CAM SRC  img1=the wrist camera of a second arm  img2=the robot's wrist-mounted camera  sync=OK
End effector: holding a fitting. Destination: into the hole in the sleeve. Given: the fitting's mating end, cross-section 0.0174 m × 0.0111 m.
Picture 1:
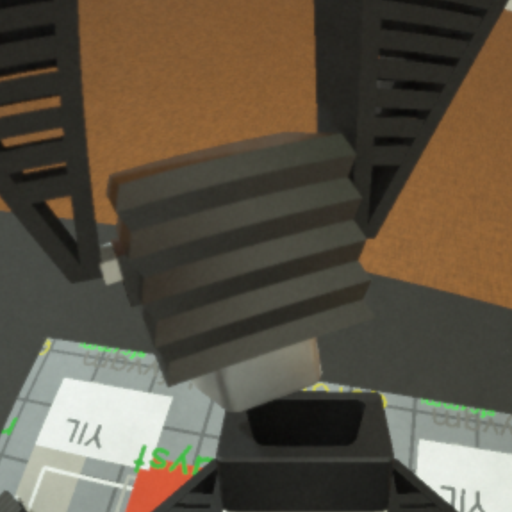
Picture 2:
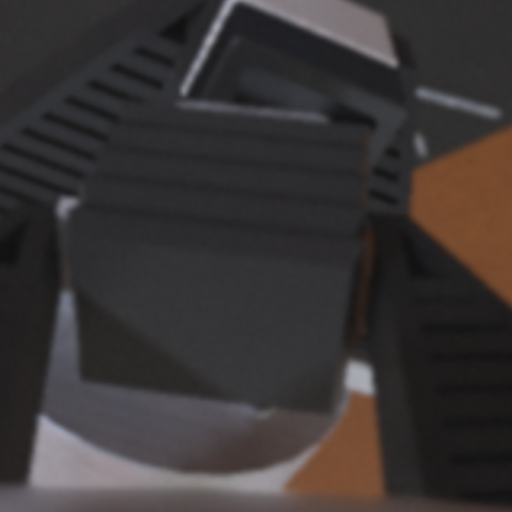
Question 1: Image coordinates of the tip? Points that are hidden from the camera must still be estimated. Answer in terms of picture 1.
(263, 380)

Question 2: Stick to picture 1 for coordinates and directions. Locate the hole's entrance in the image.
(305, 421)

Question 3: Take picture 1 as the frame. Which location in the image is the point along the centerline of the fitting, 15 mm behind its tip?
(239, 273)

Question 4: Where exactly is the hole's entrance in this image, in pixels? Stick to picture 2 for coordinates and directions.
(293, 129)

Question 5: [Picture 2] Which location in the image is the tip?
(250, 149)

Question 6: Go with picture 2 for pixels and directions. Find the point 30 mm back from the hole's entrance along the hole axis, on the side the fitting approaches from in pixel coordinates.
(308, 311)

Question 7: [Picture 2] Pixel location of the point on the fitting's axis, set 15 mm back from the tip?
(231, 229)

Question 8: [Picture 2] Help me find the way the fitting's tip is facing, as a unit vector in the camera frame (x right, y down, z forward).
[0.15, -0.47, 0.87]

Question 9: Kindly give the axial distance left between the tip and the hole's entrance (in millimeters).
7

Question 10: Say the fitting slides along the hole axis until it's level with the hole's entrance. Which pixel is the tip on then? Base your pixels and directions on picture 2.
(250, 115)

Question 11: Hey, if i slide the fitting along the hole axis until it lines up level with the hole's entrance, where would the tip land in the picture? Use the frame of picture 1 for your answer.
(265, 423)

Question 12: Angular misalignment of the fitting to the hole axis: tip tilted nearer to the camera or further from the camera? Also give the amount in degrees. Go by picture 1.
0.5° nearer

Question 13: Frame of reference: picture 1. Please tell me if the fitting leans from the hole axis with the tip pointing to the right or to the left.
Right

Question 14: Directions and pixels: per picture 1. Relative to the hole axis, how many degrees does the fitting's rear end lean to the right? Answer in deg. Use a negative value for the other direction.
-8.8

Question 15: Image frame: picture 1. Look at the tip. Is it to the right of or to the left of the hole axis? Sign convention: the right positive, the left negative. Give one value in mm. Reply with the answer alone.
-5

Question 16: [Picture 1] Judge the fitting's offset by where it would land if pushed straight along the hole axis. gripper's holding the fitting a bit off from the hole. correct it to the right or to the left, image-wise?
to the right

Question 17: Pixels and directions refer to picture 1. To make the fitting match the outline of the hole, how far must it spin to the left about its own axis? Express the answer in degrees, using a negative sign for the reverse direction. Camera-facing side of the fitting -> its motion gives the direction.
23.3

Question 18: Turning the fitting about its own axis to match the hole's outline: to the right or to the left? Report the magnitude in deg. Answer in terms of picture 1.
23.3° left

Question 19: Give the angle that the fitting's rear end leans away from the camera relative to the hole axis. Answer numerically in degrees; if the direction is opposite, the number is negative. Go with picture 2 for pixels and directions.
-4.4

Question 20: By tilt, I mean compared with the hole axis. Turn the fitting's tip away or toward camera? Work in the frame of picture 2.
toward
